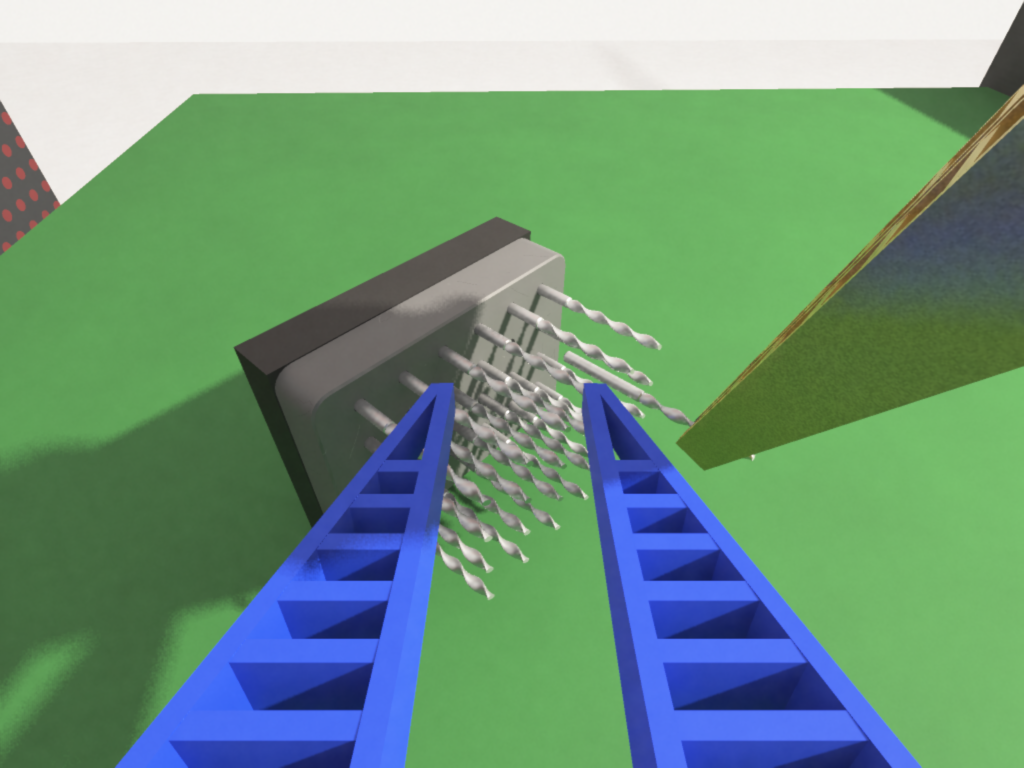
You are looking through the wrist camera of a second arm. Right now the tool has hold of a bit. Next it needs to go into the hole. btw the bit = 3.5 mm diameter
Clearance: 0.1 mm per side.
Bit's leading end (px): (566,355)
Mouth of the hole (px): (510,343)
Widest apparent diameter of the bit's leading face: 12 px
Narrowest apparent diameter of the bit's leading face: 5 px
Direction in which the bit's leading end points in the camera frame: [-0.75, -0.46, 0.48]
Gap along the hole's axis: 22 mm
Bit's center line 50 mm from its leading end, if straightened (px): (720,440)
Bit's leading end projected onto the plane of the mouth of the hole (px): (511,326)
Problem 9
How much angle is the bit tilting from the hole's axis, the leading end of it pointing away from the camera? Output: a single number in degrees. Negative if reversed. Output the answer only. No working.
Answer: 0
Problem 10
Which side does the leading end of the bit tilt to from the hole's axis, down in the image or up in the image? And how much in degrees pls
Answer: 0 degrees
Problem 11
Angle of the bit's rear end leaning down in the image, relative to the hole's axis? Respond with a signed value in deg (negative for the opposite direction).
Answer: 0
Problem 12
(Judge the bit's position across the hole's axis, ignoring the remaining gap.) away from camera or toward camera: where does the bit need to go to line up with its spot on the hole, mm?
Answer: away from camera, 5 mm
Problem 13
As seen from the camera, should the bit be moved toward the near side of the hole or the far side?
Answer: far
